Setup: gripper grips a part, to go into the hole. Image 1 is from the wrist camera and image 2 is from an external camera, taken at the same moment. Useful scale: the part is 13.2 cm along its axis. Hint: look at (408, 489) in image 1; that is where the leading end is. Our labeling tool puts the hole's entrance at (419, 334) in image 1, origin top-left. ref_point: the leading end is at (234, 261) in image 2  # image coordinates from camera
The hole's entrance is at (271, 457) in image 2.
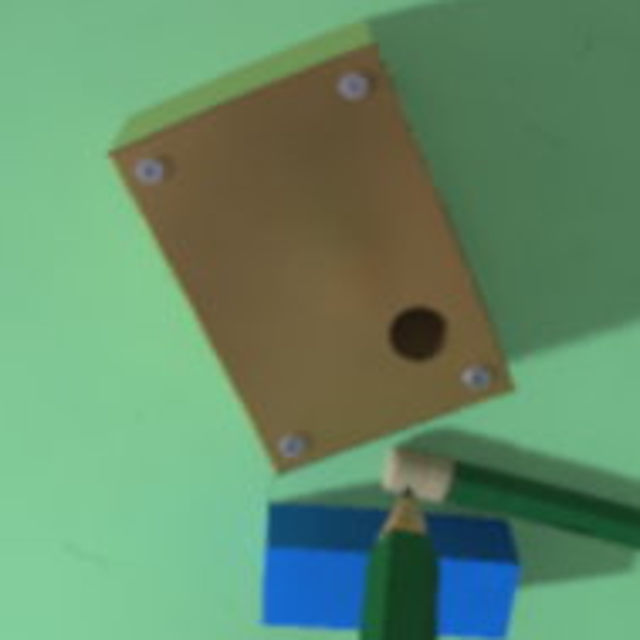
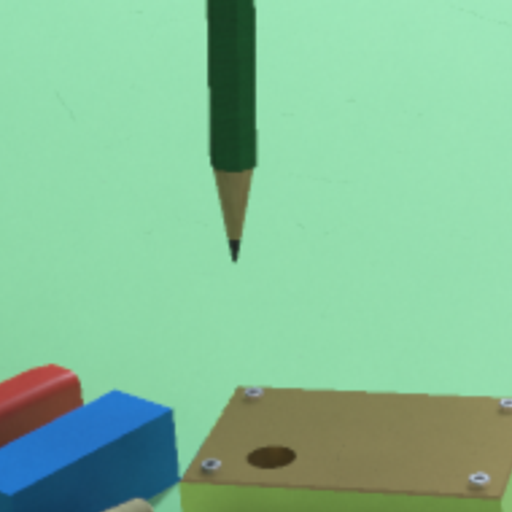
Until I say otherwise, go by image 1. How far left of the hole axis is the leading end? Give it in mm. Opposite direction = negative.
6.1
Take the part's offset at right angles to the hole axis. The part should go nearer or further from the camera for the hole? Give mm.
Nearer, 8.2 mm.
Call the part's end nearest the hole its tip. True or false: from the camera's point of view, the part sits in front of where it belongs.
False
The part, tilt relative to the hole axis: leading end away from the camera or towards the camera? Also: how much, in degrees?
away, 1 degree
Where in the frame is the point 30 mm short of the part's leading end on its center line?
(401, 597)
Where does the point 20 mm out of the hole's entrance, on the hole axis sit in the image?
(429, 379)
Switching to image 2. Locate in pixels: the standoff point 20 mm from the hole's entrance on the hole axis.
(264, 370)
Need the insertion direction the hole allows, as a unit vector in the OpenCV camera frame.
[0.09, 0.85, 0.51]
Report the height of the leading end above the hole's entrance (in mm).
40.6 mm
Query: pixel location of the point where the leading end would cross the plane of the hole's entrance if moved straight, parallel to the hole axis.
(249, 439)
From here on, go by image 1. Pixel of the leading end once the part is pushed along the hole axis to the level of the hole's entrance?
(392, 381)
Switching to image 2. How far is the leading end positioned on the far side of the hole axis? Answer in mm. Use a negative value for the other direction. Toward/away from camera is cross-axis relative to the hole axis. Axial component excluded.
9.2
